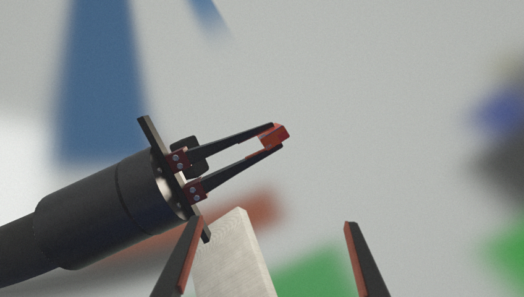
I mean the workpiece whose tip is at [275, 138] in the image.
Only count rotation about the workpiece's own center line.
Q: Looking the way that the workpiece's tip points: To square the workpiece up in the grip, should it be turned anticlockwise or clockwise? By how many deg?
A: anticlockwise, 7 deg

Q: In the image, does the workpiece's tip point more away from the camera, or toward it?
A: toward

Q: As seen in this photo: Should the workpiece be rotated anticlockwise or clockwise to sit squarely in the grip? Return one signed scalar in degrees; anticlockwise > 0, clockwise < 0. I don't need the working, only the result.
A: -7
